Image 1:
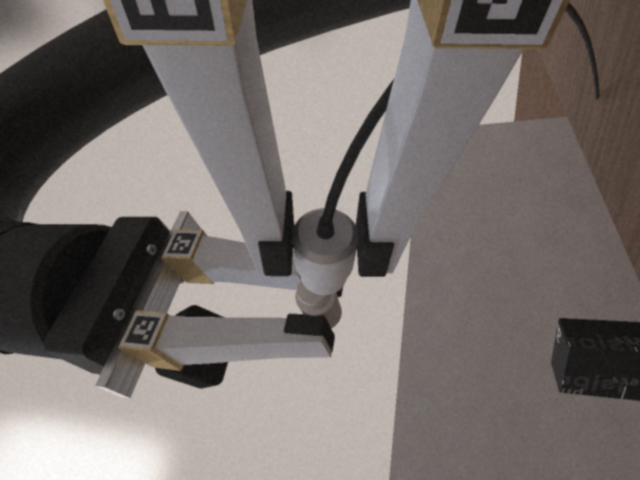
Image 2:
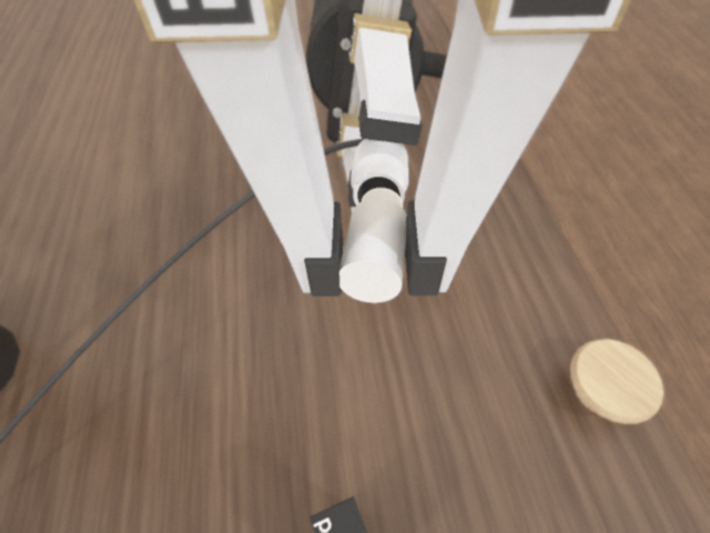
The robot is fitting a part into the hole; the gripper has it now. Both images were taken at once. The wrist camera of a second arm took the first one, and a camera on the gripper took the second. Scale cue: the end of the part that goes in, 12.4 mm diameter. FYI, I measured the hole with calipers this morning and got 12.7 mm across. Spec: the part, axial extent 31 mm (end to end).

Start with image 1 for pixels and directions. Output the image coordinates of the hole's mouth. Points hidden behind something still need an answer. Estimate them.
(323, 273)
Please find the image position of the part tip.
(312, 288)
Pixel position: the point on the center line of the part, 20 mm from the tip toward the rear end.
(320, 305)
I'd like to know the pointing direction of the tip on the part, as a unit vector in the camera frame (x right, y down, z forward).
[-0.15, -0.46, -0.87]
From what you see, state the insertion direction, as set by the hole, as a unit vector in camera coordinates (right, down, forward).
[0.01, -0.51, -0.86]
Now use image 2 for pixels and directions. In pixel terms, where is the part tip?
(382, 203)
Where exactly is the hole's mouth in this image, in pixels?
(378, 195)
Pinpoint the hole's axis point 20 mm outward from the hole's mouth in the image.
(376, 231)
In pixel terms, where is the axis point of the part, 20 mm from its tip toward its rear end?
(374, 252)
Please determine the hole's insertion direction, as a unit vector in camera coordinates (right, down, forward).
[0.07, -0.64, 0.77]
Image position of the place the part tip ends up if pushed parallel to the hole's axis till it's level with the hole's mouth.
(383, 184)
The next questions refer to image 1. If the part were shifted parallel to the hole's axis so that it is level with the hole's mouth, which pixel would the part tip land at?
(311, 275)
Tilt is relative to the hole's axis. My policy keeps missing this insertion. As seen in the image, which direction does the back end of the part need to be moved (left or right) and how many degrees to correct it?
Left, 9.4 degrees
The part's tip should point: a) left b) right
b
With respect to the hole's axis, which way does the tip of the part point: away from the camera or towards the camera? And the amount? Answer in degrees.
3.1° towards
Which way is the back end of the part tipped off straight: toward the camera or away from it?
The back end is tipped away from the camera.
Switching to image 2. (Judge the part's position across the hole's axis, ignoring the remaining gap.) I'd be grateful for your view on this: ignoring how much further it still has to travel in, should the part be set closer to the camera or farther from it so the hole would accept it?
farther
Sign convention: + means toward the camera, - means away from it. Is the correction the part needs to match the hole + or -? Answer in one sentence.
The correction is -.
